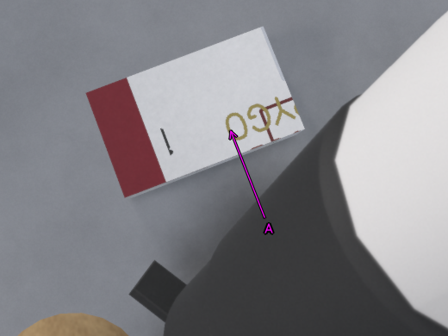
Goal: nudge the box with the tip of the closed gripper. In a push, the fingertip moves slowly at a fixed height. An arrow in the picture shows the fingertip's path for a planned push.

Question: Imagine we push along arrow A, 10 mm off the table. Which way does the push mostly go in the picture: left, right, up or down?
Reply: up

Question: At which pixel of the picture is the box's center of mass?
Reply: (194, 114)

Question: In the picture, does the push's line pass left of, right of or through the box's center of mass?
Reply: Right of it

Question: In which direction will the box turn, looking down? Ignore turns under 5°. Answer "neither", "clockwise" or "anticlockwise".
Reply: anticlockwise
